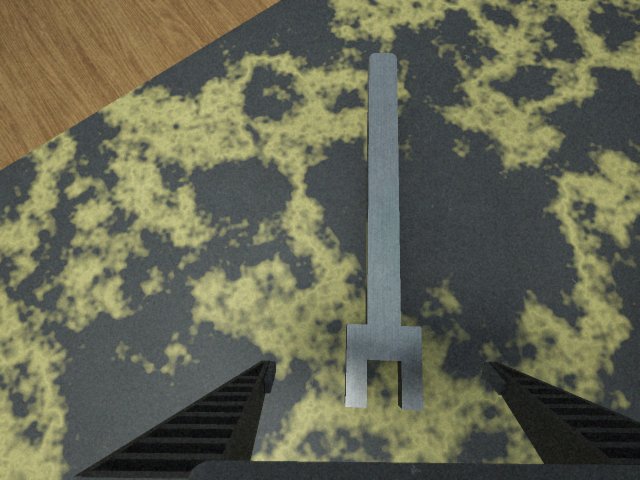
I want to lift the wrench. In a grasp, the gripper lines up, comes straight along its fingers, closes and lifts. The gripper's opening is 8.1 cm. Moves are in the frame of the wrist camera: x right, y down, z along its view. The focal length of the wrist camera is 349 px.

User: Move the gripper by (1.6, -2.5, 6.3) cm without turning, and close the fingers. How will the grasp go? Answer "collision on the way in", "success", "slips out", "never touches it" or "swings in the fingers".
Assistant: success

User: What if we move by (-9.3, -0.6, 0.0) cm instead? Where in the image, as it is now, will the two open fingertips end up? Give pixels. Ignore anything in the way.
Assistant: (42, 350) and (244, 351)

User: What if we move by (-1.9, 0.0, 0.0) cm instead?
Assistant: (227, 366) and (432, 367)

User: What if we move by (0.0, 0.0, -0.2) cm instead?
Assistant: (275, 367) and (484, 368)
